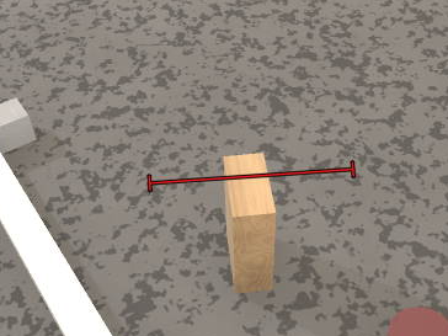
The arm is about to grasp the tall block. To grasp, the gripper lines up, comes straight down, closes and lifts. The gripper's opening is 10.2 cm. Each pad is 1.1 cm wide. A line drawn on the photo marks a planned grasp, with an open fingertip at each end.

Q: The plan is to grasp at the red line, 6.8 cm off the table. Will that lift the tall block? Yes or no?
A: No
